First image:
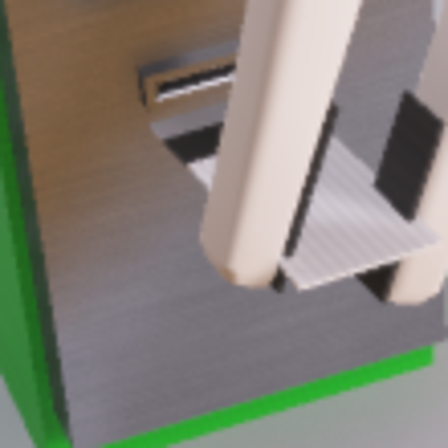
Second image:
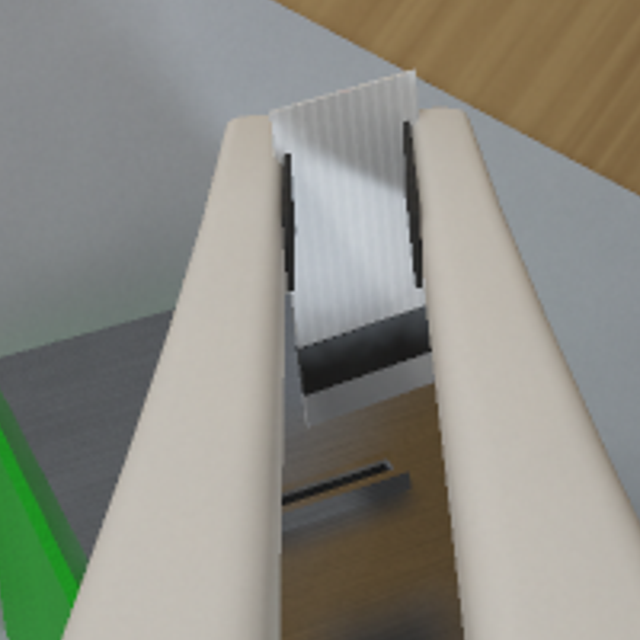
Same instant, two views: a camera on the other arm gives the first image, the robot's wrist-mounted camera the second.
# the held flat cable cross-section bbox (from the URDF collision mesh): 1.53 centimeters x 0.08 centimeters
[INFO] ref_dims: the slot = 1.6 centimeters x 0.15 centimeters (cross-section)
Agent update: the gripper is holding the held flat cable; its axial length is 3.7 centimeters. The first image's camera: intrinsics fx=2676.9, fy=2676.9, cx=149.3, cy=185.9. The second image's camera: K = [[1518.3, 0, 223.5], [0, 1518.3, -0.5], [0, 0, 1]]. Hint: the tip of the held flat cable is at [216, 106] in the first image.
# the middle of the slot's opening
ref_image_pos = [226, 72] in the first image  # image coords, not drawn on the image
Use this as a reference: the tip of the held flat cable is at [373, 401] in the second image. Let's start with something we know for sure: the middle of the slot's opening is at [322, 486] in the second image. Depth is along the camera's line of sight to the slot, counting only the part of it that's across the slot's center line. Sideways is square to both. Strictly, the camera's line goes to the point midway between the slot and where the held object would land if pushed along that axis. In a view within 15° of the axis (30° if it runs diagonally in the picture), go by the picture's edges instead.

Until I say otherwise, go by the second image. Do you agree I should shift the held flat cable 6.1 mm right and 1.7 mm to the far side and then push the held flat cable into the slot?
No. That move goes the wrong way. Swing the held flat cable's rear end 7° to the far side, pivoting on its tip. Move the held flat cable 6.1 mm left and 1.7 mm to the far side. Then push it straight in.
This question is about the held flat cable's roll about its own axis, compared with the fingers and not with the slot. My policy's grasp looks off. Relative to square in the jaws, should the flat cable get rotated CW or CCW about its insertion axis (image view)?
CW
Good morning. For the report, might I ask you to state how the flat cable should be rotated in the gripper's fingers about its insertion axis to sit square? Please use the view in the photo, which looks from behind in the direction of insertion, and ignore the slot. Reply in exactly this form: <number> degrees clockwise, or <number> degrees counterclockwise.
24 degrees clockwise
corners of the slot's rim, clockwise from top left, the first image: [158, 85], [293, 48], [294, 59], [159, 97]
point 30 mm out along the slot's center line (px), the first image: [329, 221]
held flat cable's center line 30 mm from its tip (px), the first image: [339, 231]
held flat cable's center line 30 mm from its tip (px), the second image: [349, 156]
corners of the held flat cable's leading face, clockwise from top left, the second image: [305, 422], [435, 376], [439, 380], [308, 427]
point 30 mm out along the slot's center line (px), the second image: [300, 236]
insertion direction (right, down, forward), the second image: [0.09, 0.95, 0.29]
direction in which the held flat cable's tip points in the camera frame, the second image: [0.12, 0.90, 0.41]
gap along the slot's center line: 11.1 mm
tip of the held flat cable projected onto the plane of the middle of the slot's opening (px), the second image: [379, 491]
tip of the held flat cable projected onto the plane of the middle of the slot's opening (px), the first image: [181, 54]
